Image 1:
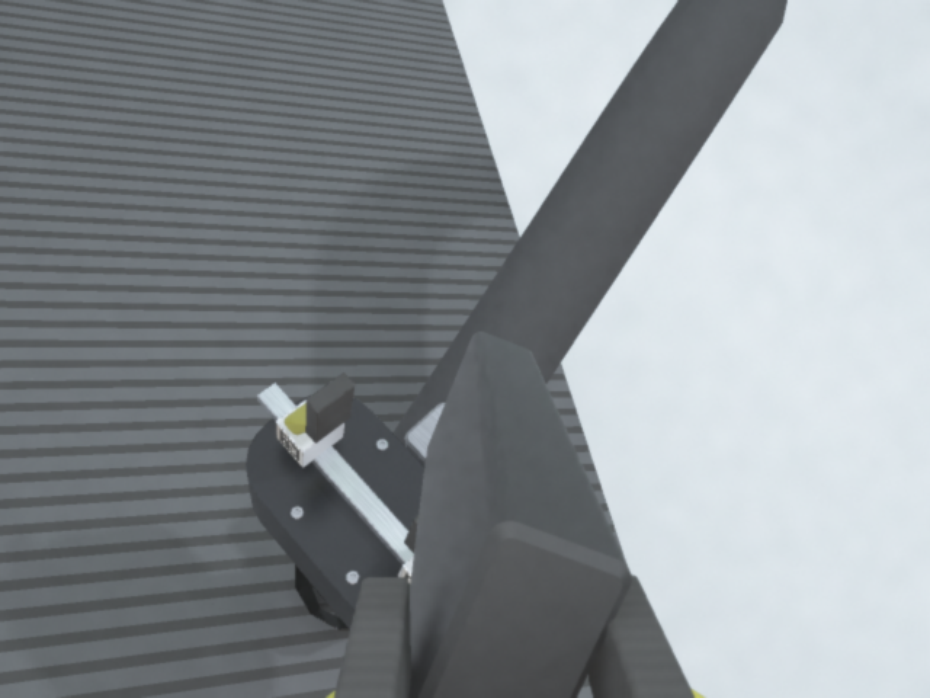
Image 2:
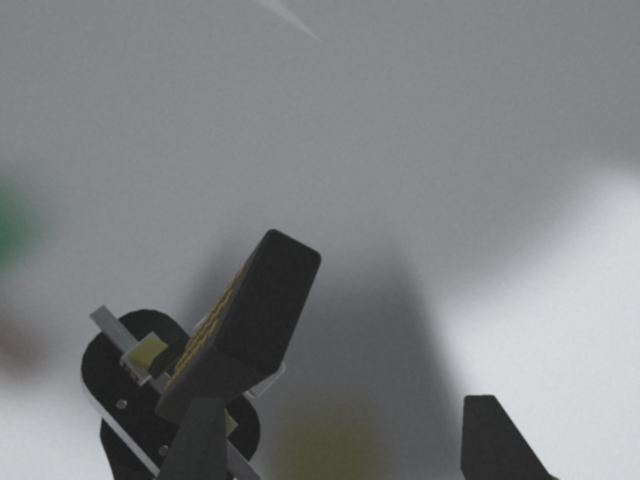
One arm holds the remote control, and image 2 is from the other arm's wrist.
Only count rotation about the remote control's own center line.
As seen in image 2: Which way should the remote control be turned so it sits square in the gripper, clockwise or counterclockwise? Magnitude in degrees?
Clockwise, 22°

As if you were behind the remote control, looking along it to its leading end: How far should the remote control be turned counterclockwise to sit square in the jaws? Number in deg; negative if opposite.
22

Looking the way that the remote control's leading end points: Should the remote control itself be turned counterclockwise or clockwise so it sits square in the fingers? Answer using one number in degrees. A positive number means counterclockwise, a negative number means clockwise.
22
